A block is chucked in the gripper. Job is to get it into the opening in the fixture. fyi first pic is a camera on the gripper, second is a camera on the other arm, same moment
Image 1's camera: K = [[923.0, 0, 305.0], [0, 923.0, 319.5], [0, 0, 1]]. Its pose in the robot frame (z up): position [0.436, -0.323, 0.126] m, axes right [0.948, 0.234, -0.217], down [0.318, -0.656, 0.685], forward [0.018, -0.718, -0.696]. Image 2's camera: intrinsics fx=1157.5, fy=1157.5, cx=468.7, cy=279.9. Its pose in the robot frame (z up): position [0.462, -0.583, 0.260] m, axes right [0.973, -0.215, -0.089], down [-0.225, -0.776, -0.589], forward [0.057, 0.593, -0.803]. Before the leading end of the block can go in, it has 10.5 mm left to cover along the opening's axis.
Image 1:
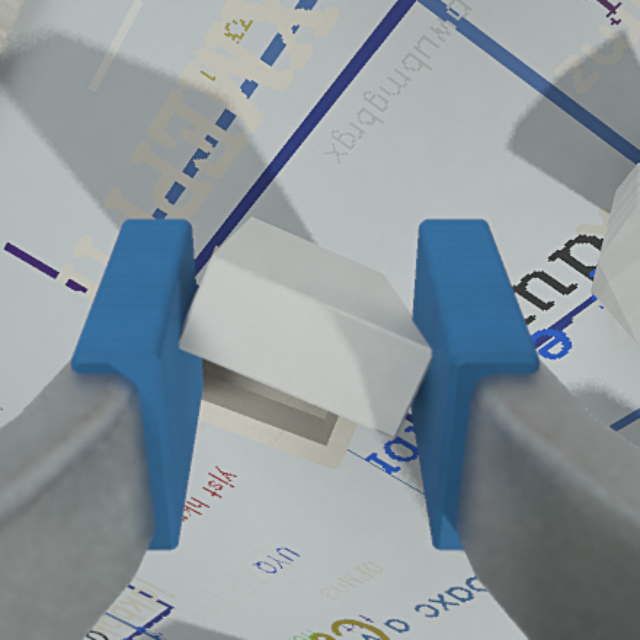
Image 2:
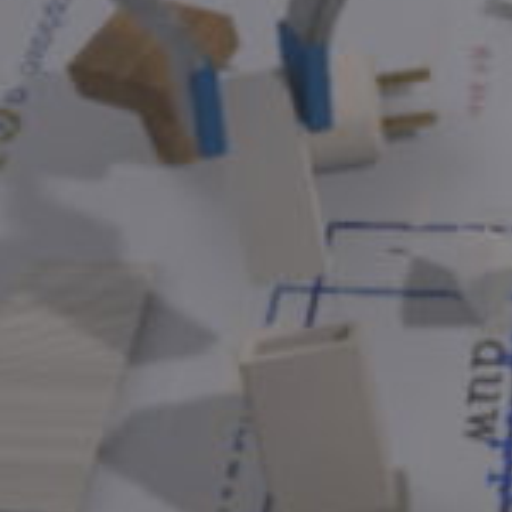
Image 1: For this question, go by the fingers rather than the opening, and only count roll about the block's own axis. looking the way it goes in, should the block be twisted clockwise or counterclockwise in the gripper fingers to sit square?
counterclockwise
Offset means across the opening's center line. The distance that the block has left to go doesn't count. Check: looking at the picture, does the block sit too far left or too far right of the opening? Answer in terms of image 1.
Too far right
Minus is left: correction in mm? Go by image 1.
-5 mm
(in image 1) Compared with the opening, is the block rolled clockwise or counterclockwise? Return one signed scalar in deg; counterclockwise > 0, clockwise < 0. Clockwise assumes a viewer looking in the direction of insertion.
-2
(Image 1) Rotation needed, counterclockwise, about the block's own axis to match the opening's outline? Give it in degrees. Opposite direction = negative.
2
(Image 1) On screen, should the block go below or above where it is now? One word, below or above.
below
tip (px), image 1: [306, 272]
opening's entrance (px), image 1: [269, 385]
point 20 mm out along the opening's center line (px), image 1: [262, 424]
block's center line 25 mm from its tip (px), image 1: [305, 300]
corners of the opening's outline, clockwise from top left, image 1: [210, 323], [354, 377], [326, 446], [184, 393]
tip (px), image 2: [291, 276]
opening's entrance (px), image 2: [301, 340]
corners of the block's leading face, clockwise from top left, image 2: [256, 278], [331, 265], [328, 274], [251, 287]
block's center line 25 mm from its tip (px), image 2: [269, 176]
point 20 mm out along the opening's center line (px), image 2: [283, 258]
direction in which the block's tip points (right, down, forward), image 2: [0.17, 0.94, 0.29]
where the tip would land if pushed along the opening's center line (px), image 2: [300, 316]
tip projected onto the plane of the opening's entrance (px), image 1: [306, 263]
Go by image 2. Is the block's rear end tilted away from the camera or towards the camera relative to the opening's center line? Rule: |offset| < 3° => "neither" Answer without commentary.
neither
